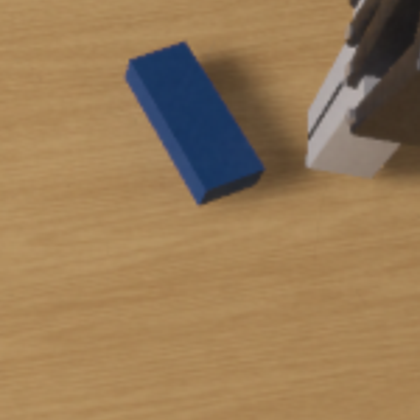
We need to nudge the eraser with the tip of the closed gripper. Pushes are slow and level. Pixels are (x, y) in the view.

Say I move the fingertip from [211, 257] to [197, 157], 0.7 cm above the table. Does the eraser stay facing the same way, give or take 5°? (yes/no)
yes
